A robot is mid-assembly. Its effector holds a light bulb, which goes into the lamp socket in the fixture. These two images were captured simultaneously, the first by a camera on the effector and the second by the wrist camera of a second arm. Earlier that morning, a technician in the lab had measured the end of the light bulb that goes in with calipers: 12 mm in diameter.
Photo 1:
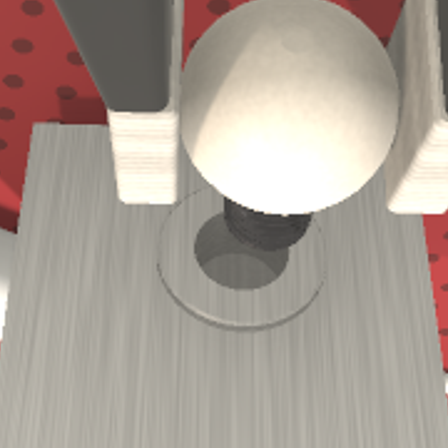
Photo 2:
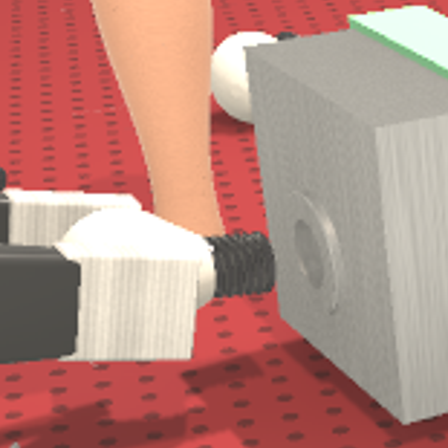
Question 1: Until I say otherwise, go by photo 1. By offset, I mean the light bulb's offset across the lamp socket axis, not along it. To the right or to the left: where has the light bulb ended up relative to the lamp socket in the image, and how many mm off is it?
To the right, 3 mm
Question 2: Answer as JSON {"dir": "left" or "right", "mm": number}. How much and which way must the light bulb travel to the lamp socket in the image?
{"dir": "left", "mm": 3}
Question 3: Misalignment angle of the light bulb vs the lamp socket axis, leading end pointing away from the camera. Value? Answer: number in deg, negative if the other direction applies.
7
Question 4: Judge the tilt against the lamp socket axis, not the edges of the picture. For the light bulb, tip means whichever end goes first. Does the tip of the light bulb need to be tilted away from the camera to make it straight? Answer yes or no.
no
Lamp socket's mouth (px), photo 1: (241, 248)
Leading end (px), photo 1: (267, 213)
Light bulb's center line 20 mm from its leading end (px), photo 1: (280, 135)
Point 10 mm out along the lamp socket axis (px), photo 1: (246, 208)
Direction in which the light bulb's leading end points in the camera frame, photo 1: [0.04, 0.51, 0.86]
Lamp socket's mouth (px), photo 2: (308, 254)
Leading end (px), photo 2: (264, 262)
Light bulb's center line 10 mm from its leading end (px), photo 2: (213, 267)
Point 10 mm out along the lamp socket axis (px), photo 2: (259, 265)
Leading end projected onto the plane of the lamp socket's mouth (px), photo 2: (303, 253)
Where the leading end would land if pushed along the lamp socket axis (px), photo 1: (262, 244)
